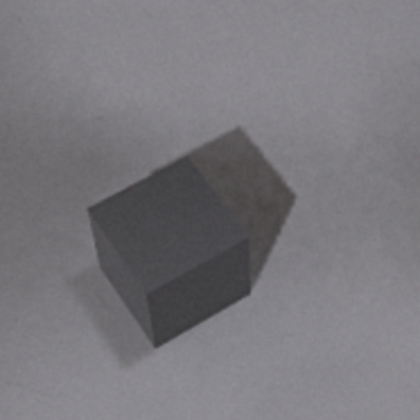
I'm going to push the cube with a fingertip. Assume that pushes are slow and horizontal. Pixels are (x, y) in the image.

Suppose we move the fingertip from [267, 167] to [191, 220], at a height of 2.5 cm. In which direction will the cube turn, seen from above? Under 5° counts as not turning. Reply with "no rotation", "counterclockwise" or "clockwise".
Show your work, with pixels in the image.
In the image, it goes mostly left.
The center of mass is at [171, 252]. Projected to the push's height, it's at [168, 233].
The push's line passes through the center of mass.
Pushing left, through the center of mass, slides it with almost no turn.
Answer: no rotation
